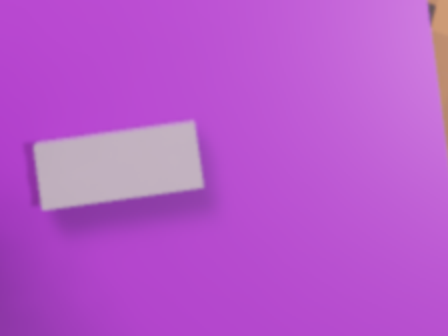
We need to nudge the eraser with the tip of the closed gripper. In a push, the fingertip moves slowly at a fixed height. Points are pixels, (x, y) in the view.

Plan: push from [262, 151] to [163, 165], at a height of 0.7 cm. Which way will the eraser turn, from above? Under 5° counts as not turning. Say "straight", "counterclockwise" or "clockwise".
straight
